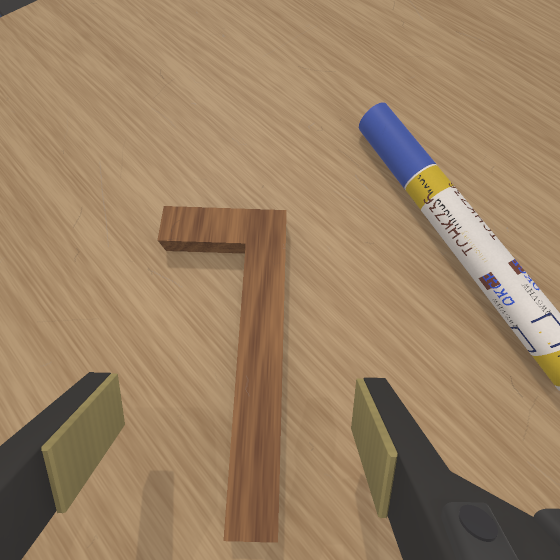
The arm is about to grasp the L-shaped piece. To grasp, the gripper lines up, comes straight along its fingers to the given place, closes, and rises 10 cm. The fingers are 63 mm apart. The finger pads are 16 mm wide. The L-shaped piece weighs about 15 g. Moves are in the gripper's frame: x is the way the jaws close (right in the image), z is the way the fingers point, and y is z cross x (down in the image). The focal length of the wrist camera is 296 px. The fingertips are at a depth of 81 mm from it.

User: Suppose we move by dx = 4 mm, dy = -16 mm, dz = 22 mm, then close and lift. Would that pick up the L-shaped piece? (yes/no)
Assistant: no

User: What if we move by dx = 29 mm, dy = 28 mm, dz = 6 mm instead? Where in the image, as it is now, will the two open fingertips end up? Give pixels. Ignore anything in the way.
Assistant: [232, 464] and [429, 468]

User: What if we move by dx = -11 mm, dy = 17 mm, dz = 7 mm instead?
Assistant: [103, 431] and [306, 435]

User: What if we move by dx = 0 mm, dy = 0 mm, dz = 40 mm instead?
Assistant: [173, 333] and [329, 336]

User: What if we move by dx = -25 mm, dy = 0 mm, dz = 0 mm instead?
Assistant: [27, 399] and [260, 404]

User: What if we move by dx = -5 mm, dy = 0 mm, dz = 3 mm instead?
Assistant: [110, 391] and [333, 395]
